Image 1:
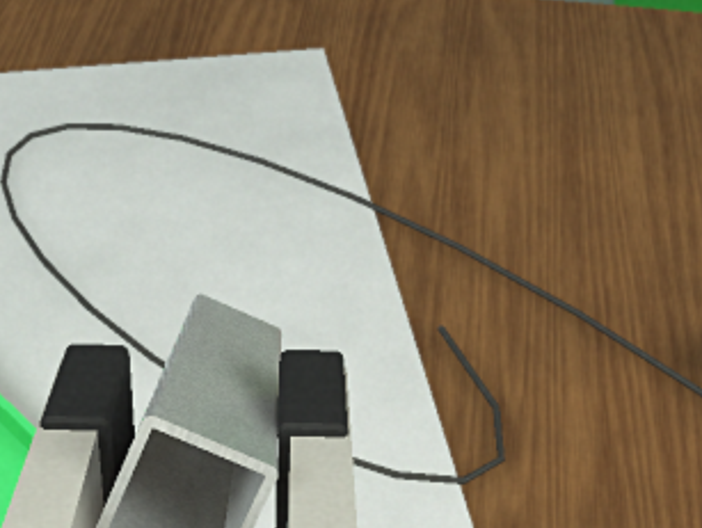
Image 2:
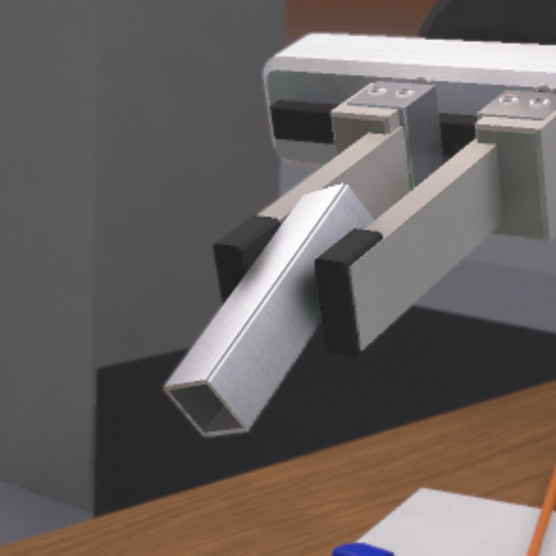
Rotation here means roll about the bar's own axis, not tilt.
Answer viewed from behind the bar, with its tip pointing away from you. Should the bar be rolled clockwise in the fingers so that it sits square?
no

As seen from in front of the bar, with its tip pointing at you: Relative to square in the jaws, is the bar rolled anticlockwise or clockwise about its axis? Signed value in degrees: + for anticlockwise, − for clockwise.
23

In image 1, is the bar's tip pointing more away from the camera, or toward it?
away
